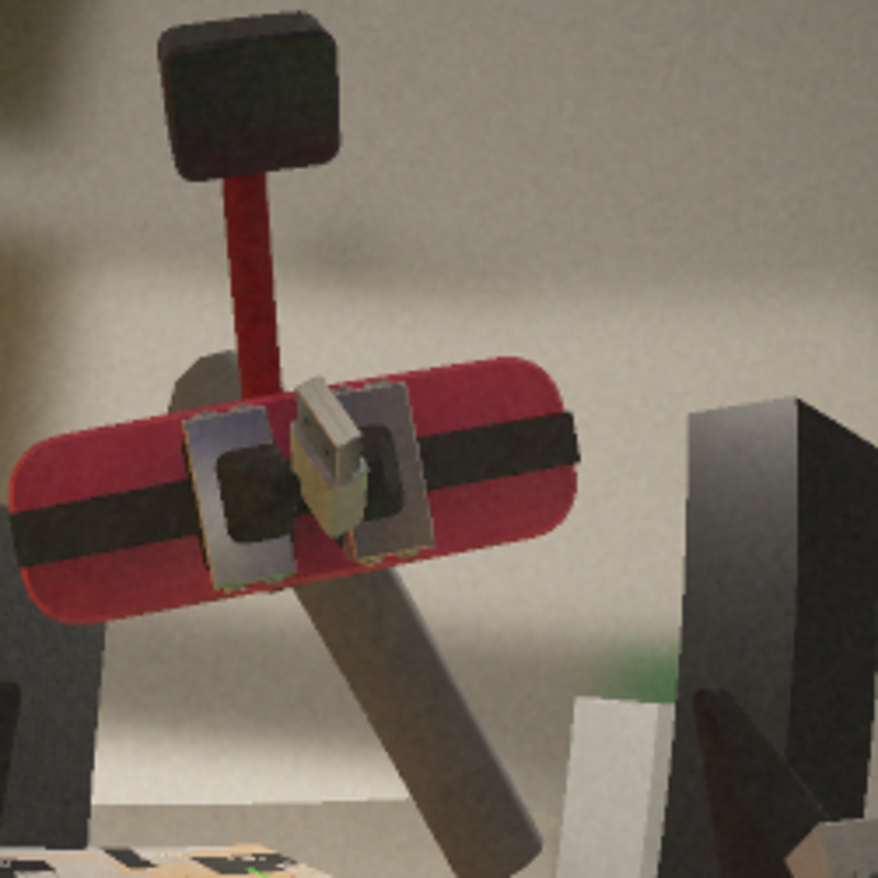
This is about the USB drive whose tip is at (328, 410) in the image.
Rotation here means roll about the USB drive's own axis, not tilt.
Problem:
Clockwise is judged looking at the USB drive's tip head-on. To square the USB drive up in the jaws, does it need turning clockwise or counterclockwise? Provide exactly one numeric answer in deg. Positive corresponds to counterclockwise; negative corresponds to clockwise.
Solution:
-18
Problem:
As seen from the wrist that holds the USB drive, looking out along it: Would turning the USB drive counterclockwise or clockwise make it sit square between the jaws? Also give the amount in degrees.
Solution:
counterclockwise, 18 degrees
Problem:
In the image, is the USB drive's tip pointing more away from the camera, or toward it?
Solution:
toward
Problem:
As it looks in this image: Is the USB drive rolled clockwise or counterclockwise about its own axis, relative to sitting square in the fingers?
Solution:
counterclockwise
